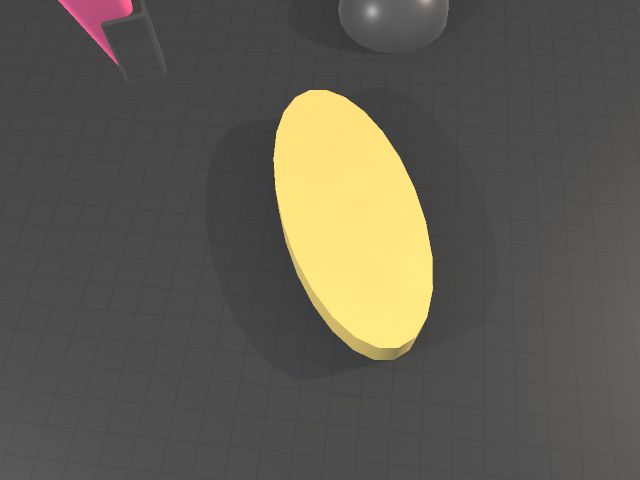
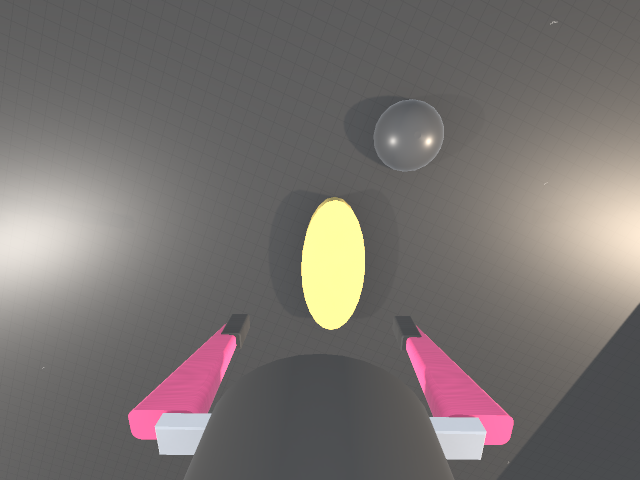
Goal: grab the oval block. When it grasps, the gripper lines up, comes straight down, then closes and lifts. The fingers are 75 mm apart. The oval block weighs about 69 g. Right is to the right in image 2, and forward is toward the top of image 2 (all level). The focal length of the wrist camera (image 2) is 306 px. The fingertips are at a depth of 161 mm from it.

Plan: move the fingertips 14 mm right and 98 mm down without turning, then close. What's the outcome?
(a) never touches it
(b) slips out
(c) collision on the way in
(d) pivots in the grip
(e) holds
e

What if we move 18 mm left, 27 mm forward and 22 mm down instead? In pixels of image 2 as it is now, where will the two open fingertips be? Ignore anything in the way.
[223, 257] and [355, 258]

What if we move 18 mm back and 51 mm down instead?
[268, 305] and [375, 307]

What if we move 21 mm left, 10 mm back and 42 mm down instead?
[234, 300] and [346, 301]
